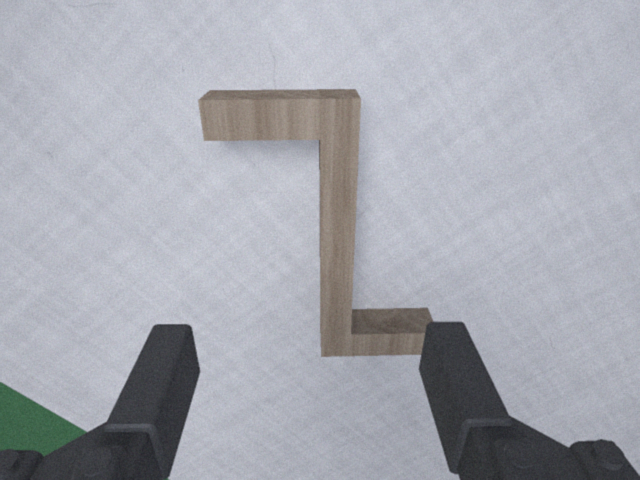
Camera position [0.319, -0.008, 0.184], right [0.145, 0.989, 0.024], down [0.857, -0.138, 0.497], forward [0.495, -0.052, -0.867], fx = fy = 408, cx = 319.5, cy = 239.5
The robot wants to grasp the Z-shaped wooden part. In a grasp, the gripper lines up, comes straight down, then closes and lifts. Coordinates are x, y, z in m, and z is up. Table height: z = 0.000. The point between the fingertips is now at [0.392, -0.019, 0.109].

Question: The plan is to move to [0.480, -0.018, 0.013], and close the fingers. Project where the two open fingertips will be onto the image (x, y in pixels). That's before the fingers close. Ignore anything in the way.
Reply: [287, 338] and [387, 337]

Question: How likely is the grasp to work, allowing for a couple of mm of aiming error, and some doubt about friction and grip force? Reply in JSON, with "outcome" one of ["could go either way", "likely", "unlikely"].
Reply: {"outcome": "unlikely"}
